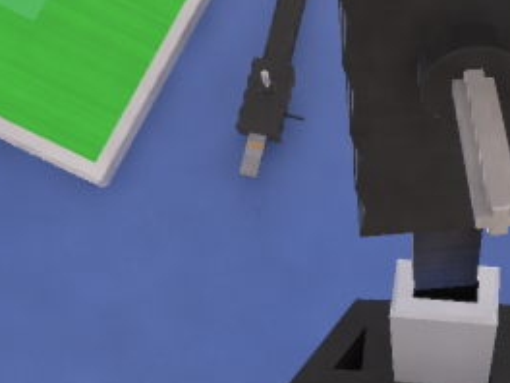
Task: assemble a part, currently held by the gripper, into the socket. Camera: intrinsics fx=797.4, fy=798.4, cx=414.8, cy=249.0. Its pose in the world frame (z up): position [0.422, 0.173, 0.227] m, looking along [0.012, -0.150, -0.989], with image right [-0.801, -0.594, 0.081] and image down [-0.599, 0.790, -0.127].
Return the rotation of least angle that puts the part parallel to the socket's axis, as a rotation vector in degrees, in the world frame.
[0, 0, 0]
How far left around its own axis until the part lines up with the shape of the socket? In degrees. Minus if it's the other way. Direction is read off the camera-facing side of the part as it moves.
11
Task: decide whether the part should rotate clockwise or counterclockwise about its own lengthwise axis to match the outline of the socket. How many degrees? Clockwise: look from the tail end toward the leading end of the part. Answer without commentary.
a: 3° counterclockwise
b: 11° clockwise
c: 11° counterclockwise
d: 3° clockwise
b
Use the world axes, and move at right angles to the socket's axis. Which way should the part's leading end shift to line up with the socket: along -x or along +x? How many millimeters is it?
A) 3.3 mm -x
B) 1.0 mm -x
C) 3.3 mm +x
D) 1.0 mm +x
D
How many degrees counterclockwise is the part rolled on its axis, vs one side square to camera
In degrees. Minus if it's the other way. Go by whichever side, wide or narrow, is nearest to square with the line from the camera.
9
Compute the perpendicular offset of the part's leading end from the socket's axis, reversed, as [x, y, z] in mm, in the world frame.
[1.0, -2.0, -1.1]
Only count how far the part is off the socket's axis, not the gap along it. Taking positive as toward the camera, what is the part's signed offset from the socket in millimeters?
+2.5 mm
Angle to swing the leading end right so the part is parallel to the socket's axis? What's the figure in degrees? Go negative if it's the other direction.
0
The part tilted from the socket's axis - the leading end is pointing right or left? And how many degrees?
0°
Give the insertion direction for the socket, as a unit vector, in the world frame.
[-0.33, 0.32, -0.89]
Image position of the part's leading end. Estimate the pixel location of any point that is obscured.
(444, 279)
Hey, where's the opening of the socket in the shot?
(445, 289)
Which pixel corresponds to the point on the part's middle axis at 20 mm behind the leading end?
(453, 90)
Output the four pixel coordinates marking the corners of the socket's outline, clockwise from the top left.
(415, 275), (479, 280), (477, 303), (412, 297)
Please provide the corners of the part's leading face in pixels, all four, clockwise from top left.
(412, 272), (473, 267), (476, 285), (413, 290)
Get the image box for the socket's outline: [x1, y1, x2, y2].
[412, 275, 479, 303]
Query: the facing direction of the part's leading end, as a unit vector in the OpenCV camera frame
[0.00, 0.57, 0.82]
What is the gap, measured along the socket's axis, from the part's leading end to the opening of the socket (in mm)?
5.6 mm
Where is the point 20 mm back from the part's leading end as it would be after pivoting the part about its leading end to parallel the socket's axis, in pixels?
(451, 92)
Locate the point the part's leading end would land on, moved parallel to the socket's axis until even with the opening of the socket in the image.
(442, 314)
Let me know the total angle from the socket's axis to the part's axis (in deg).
1°
